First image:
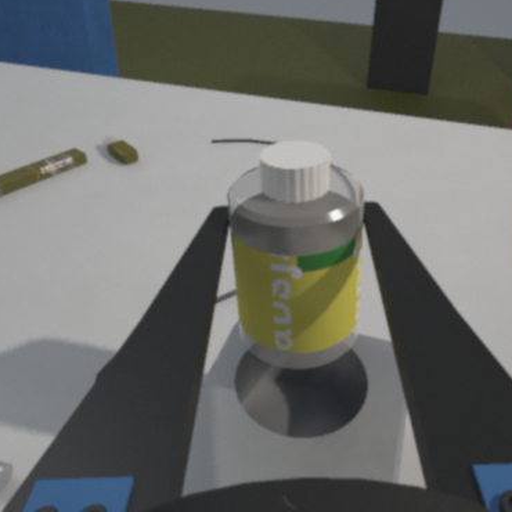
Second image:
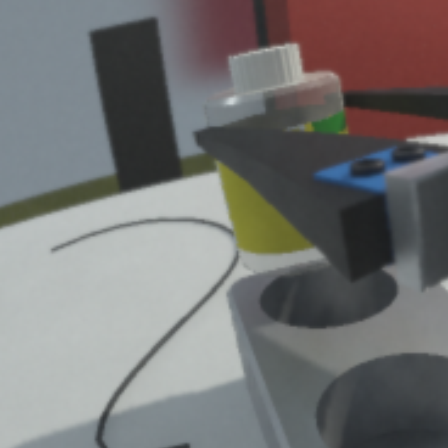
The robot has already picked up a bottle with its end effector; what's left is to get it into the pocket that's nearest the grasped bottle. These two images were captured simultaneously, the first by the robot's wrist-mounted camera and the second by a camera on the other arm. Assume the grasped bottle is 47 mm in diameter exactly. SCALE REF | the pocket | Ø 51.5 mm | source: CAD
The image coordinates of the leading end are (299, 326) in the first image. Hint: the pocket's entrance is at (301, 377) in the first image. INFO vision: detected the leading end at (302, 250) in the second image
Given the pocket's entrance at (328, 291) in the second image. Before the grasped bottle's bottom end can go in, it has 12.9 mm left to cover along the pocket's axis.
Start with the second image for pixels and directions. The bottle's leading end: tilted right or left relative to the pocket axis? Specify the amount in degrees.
4 degrees right
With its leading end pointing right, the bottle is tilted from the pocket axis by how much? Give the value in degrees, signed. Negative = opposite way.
4
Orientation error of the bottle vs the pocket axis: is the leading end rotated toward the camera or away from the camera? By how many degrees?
1 degree toward
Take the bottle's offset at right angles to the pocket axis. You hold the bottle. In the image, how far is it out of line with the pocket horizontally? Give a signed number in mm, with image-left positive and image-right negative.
+7.8 mm
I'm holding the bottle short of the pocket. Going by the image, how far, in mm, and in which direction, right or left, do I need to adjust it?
7.8 mm, right
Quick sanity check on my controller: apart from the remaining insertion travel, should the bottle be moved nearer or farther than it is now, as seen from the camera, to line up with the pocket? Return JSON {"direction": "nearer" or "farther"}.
{"direction": "nearer"}
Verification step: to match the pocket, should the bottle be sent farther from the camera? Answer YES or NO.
NO
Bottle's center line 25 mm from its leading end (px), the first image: (297, 276)
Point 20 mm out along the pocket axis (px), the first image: (303, 340)
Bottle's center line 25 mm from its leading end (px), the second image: (289, 187)
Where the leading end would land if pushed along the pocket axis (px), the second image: (306, 280)
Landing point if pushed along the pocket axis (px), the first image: (298, 350)
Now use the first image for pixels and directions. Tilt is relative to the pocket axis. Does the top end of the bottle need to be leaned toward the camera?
Yes
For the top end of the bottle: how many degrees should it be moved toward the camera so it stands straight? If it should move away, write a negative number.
+2°
